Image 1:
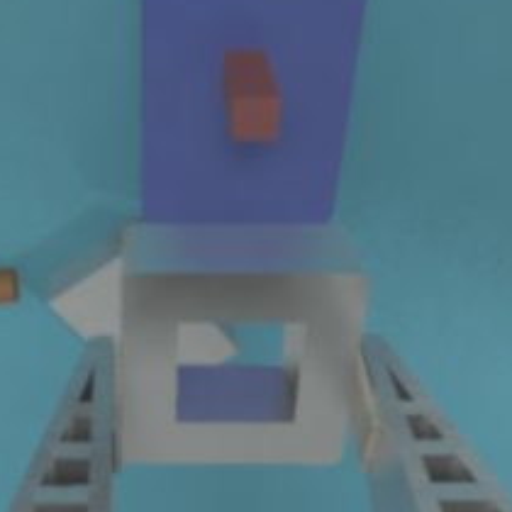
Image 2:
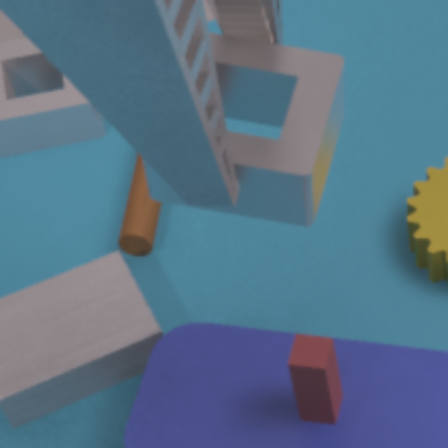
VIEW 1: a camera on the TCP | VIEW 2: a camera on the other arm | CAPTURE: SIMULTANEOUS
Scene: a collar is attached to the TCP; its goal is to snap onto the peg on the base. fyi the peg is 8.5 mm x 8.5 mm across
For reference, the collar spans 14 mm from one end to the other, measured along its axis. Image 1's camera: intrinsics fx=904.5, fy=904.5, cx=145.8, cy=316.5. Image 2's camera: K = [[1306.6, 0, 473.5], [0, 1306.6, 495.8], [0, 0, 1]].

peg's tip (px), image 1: (255, 119)
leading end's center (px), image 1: (230, 319)
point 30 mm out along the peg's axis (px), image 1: (276, 201)
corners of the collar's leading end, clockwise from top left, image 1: (123, 222), (350, 223), (324, 404), (124, 403)
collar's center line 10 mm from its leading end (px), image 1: (235, 358)
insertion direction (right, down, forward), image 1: [-0.02, -0.61, 0.79]
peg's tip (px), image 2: (310, 350)
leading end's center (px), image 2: (249, 154)
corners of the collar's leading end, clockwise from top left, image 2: (190, 83), (345, 110), (312, 229), (147, 200)
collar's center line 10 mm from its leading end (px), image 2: (246, 115)
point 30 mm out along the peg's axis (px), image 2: (292, 263)
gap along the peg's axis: 50.6 mm
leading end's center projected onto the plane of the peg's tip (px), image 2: (285, 315)
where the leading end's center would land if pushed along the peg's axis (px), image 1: (206, 156)
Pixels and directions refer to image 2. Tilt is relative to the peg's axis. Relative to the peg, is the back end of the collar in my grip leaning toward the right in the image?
Yes
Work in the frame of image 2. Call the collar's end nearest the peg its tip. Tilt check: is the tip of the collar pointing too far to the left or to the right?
left
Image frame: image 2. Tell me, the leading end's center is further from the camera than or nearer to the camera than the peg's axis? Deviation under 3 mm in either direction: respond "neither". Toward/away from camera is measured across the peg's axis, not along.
further
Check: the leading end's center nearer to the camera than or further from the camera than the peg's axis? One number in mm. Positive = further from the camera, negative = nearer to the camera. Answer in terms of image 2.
11.0
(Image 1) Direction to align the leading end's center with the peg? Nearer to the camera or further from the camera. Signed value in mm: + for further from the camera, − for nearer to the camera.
-5.3
